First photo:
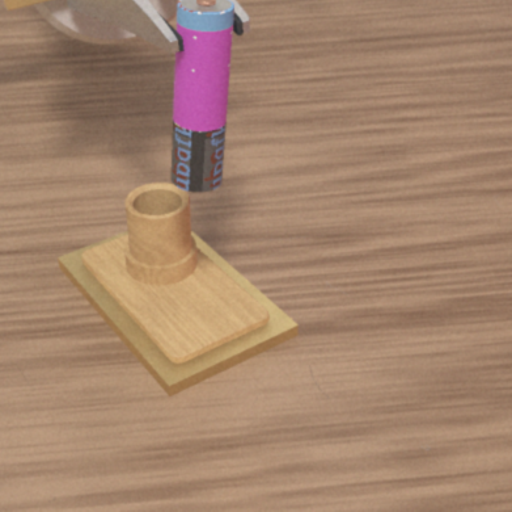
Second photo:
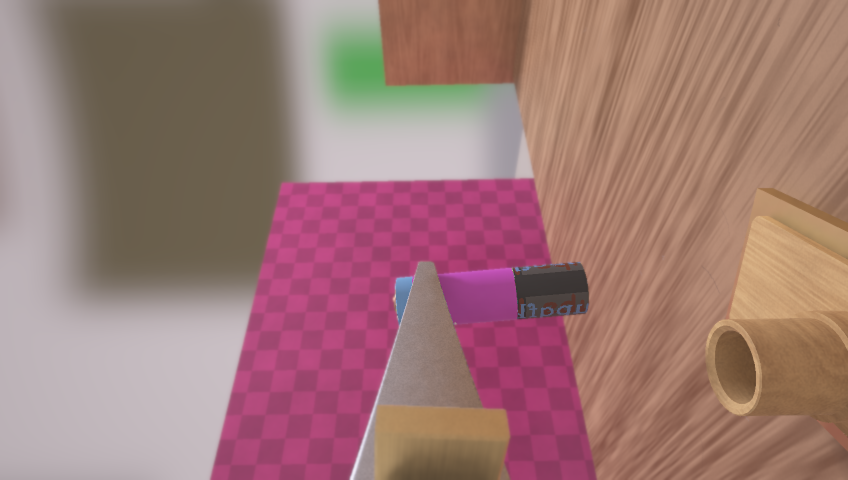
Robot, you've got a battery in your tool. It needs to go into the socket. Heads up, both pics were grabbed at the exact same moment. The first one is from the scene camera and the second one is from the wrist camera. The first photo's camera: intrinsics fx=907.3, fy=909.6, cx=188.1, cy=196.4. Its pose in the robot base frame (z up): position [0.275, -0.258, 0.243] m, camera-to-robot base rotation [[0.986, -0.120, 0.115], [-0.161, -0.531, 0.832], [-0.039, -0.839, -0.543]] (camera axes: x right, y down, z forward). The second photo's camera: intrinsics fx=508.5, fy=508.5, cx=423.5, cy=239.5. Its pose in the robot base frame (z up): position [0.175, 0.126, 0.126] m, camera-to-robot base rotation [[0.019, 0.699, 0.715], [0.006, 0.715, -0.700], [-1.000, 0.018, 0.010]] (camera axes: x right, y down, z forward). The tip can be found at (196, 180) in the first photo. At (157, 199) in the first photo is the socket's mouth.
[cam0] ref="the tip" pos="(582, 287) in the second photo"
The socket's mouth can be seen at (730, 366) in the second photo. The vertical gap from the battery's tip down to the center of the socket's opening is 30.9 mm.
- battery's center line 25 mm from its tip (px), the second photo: (510, 293)
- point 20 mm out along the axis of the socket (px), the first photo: (154, 157)
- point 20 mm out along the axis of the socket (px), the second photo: (658, 367)
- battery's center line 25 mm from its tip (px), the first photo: (199, 116)
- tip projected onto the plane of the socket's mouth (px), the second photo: (670, 286)
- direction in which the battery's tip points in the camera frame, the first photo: [-0.04, 0.86, 0.51]
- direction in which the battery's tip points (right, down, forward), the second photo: [0.99, -0.09, -0.06]

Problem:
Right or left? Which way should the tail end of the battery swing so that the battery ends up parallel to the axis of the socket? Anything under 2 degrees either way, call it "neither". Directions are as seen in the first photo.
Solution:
left

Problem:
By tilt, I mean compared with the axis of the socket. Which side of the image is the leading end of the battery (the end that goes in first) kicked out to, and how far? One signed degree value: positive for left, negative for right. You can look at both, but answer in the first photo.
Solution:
5°

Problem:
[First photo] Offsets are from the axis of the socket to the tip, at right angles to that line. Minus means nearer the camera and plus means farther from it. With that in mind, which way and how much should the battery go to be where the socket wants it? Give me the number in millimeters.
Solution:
+36.4 mm

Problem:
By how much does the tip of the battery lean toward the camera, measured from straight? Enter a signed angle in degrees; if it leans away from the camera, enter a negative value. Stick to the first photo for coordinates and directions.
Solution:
2°
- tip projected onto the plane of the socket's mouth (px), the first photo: (199, 250)

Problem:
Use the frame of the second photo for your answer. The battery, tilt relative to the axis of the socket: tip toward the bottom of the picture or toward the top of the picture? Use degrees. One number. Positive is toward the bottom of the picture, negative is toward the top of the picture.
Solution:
-4

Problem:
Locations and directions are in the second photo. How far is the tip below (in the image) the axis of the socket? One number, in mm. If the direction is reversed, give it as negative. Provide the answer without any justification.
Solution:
-25.1
